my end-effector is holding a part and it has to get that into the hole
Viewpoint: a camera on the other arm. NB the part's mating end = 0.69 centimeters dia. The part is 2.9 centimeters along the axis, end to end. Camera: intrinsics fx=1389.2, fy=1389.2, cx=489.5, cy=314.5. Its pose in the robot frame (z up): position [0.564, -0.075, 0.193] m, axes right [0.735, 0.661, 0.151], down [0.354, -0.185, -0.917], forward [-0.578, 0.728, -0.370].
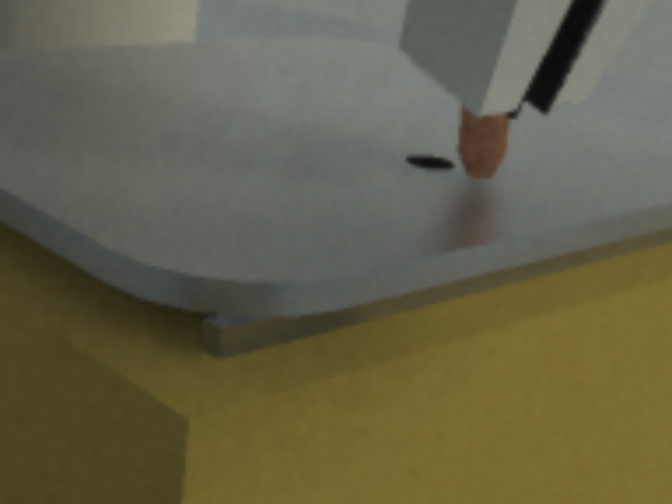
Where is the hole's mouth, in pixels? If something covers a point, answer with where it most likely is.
[430, 162]

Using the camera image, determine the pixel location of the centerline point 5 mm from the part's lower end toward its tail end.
[482, 140]

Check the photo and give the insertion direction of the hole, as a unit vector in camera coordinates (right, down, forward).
[-0.15, 0.92, 0.37]

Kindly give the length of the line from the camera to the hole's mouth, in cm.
20.2 cm

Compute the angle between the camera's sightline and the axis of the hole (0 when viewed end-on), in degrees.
74 degrees

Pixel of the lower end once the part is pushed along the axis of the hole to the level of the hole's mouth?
[478, 182]

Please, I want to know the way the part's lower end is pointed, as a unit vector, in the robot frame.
[0.06, 0.02, -1.00]

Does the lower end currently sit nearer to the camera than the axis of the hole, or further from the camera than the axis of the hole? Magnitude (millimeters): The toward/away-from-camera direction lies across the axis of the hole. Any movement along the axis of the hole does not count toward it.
nearer, 6.2 mm

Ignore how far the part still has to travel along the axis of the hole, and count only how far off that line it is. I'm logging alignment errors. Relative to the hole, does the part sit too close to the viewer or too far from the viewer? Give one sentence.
It sits too close to the viewer.

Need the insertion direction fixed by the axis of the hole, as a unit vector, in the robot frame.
[0.00, 0.00, -1.00]
